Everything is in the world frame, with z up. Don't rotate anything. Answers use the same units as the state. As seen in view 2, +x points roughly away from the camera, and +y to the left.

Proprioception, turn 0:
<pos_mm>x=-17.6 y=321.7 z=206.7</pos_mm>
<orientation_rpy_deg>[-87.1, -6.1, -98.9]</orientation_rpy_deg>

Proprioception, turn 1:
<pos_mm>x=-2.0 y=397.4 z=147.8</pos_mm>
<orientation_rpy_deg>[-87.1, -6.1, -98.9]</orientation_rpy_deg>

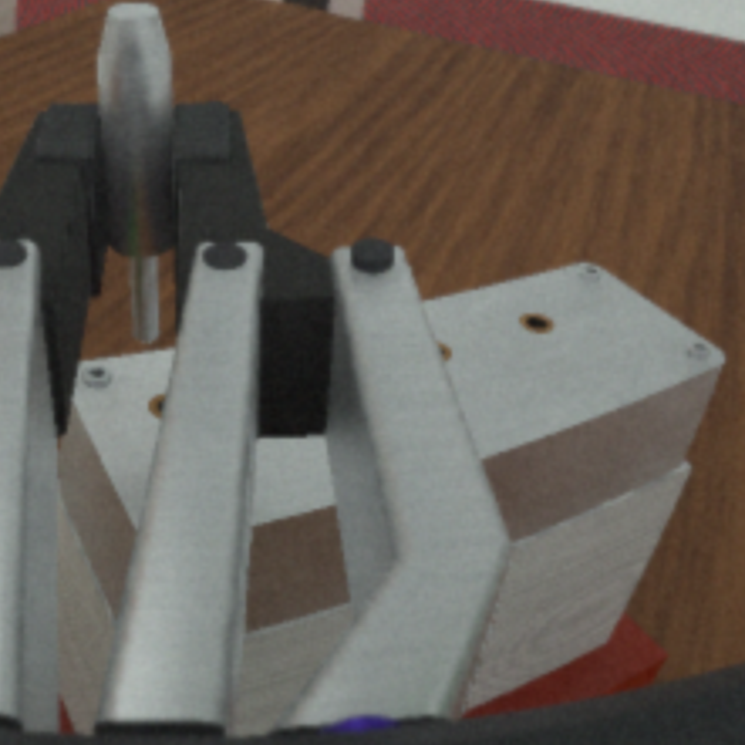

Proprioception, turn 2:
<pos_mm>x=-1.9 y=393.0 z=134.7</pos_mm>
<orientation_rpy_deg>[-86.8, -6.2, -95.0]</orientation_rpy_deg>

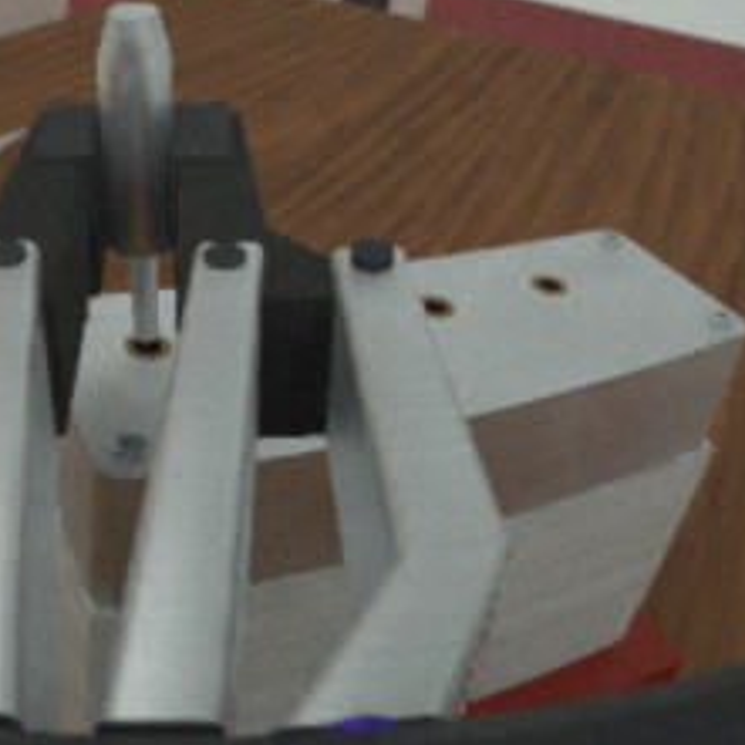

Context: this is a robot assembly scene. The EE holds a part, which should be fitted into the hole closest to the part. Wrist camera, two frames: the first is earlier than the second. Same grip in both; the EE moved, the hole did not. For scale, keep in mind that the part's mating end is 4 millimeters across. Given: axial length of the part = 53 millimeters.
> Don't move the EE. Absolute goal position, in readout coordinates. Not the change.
x=-1.9 y=393.0 z=134.7
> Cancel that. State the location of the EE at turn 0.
x=-17.6 y=321.7 z=206.7
